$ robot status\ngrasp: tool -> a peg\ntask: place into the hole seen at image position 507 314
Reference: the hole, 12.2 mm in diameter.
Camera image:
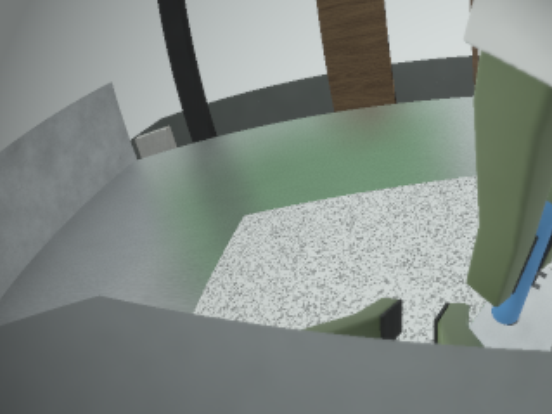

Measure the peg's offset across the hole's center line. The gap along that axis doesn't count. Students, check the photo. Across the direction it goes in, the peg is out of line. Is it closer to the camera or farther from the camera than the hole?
Closer
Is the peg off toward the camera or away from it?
toward
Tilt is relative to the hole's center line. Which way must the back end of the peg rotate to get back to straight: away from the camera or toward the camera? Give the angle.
Away from the camera, 7°
